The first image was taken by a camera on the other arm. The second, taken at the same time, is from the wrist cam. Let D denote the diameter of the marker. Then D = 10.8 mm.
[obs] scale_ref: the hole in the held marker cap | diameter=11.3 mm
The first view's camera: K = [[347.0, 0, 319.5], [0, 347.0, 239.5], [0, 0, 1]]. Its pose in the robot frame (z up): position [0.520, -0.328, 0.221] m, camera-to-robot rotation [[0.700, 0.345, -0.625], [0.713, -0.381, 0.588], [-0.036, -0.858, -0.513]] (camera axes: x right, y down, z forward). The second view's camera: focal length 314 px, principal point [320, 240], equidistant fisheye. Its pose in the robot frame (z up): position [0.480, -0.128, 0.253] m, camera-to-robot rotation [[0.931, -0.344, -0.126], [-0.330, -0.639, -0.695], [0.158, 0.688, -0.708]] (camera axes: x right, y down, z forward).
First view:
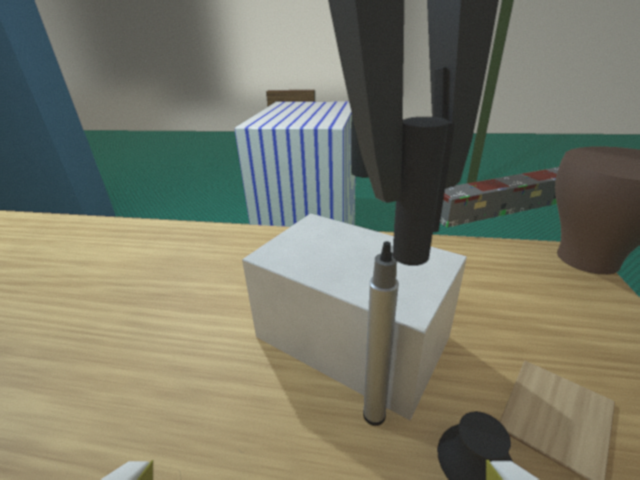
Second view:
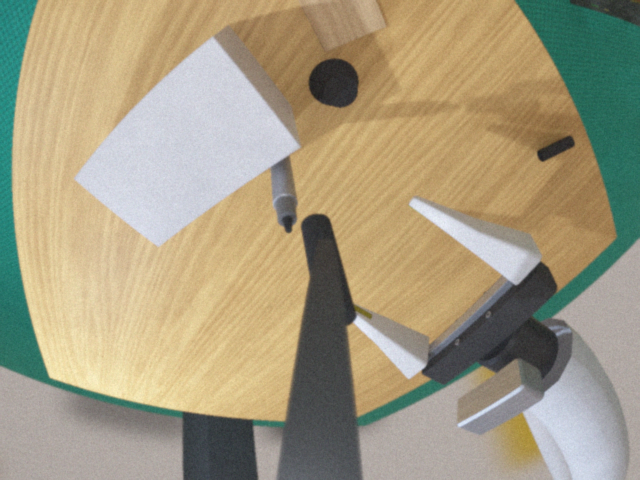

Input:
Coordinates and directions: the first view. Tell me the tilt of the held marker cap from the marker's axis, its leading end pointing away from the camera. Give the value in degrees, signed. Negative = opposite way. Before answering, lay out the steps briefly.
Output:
Leading end at [410, 256]
50 mm back along its center line: [424, 125]
If it were straight, that would be at [425, 125]
The difference has a component of 0.4 px nearer to the camera
At about 0.73 px/mm, that's 0.4 / 0.73 = 0.5 mm
Its tail end leans asin(0.5 / 50) = 1° that way, so its leading end points further from the camera
=> 1
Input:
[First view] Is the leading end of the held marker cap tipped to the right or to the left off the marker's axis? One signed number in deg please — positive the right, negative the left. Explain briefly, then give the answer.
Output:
Leading end at [410, 256]
50 mm back along its center line: [424, 125]
If it were straight, that would be at [425, 125]
The difference has a component of 1.8 px to the left
At about 3.25 px/mm, that's 1.8 / 3.25 = 0.6 mm
Its tail end leans asin(0.6 / 50) = 1° that way, so its leading end points to the right
=> 1
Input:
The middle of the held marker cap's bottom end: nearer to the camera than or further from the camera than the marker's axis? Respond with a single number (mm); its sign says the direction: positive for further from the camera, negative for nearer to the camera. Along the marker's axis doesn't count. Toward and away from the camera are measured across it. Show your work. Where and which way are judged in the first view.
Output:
The first view: leading end at [410, 256], marker at [387, 243]
The second view: leading end at [315, 224], marker at [288, 230]
Let g be the gap along the axis, d the offset away from the first view's camera, and s the offset to the right in the first view
s ≈ 9.7 mm
In the first view it looks -4.4 mm out along the axis: 0.86 g + 0.52 d - 0.02 s = -4.4
In the second view it looks -1.2 mm out along the axis: 0.67 g - 0.48 d - 0.56 s = -1.2
Solving: g = 0.2 mm, d = -8.5 mm
=> -8.5
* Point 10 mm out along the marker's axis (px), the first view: [388, 222]
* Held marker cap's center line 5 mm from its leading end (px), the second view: [317, 231]
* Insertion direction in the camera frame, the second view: [-0.16, -0.69, 0.71]
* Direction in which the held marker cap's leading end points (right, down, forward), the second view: [-0.16, -0.70, 0.70]
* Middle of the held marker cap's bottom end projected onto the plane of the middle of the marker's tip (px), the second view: [315, 224]
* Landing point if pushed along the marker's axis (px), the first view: [410, 256]
